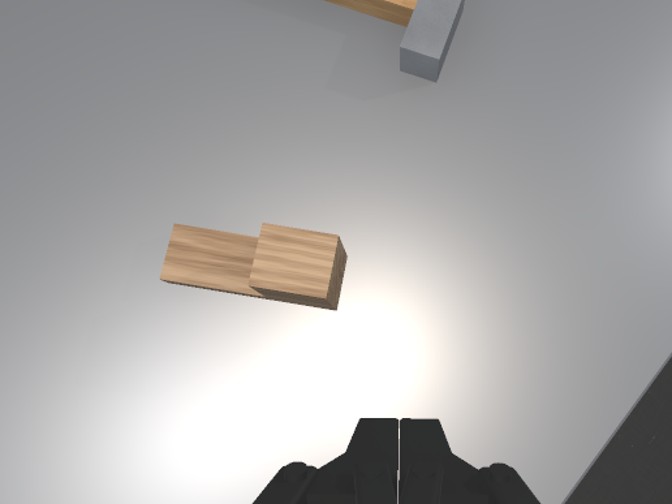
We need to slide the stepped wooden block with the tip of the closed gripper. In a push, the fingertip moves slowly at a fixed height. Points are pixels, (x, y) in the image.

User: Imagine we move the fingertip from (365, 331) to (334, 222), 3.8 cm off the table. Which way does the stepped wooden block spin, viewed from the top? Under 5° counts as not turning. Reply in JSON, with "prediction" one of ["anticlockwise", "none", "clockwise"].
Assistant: {"prediction": "anticlockwise"}

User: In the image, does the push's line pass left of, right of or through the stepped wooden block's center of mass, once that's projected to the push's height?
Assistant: Right of it

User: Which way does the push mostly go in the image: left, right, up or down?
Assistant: up
